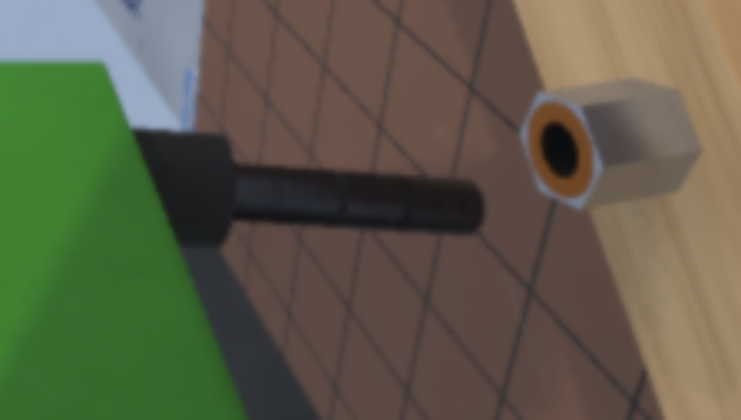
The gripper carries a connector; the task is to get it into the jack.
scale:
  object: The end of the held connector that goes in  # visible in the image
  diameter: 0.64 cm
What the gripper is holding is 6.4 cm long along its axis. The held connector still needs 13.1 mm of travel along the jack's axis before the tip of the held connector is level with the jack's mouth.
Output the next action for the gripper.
Swing the connector's back end 13° toward the bottom of the picture and 3° toward the viewer, pivoting on its leading end. Shift the connector 4.9 mm toward the top of the picture and 0.9 mm away from the viewer. Then push it straight in.

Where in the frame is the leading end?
[476, 208]

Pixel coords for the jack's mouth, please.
[559, 149]

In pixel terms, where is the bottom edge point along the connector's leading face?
[477, 228]

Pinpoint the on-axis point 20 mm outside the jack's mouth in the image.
[407, 175]
